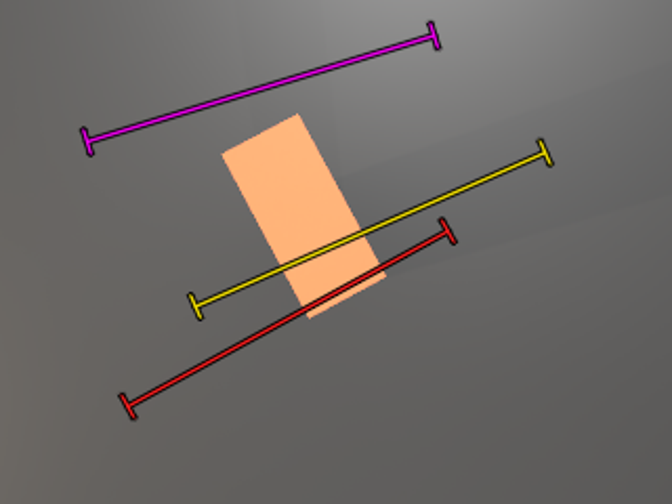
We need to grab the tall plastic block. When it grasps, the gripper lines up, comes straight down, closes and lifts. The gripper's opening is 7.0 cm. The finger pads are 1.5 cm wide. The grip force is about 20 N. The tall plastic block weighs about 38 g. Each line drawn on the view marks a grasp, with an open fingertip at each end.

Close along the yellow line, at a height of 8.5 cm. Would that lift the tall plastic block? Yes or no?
Yes
